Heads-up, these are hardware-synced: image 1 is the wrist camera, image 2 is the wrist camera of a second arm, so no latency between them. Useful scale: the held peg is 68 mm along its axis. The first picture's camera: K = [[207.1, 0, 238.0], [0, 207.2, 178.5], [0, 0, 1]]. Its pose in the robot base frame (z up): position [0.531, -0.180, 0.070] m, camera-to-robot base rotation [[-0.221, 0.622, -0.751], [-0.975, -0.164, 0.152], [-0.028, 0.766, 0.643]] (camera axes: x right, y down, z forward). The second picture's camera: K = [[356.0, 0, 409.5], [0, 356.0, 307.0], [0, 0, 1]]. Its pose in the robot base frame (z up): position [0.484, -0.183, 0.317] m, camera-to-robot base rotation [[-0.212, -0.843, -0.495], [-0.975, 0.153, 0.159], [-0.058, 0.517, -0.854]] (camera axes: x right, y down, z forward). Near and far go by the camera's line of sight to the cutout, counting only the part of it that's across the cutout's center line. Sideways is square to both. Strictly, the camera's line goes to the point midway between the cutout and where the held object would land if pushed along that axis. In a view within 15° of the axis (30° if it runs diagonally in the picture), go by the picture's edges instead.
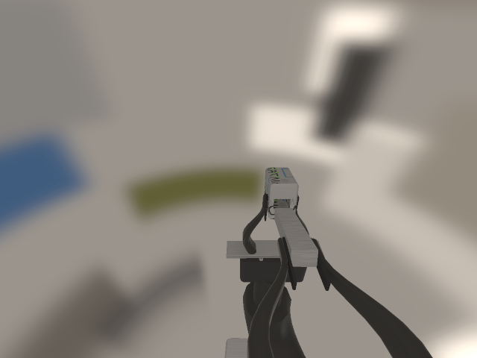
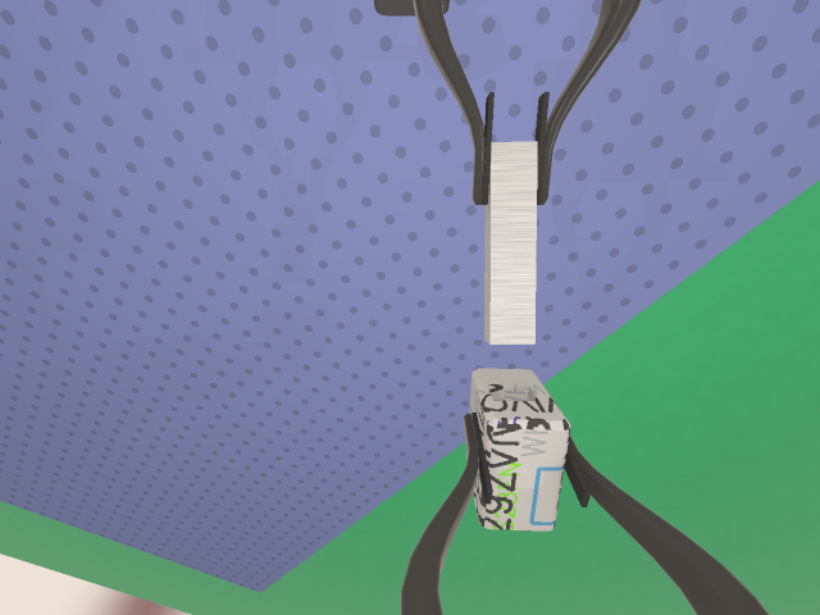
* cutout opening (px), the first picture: [281, 204]
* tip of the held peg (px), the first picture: [283, 213]
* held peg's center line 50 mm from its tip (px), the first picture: [296, 242]
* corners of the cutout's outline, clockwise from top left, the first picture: [274, 199], [290, 198], [289, 209], [273, 209]
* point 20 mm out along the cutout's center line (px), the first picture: [286, 216]
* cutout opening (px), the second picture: [511, 392]
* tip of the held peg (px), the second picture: [508, 342]
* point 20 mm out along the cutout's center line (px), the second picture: [517, 341]
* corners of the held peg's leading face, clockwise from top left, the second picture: [484, 340], [525, 339], [535, 344], [490, 344]
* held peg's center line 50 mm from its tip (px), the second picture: [509, 200]
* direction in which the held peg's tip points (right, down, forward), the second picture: [0.01, 1.00, 0.06]
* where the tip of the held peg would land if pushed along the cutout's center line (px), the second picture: [503, 389]
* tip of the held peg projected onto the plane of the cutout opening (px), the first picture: [279, 202]

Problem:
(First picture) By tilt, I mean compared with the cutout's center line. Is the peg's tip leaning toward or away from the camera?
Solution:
It's leaning away from the camera.

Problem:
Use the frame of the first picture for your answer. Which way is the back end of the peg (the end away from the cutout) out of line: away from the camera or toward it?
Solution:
Toward it

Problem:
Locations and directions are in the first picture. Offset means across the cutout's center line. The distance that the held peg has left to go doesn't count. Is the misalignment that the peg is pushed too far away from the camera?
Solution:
No

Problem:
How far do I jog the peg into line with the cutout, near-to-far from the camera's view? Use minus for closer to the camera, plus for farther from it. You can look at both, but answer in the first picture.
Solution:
+2.5 mm

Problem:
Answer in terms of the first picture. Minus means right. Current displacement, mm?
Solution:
1.8 mm

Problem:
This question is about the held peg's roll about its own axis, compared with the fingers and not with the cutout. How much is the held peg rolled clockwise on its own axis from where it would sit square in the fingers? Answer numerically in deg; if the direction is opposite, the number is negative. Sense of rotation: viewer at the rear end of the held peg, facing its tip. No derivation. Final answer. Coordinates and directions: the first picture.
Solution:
-1
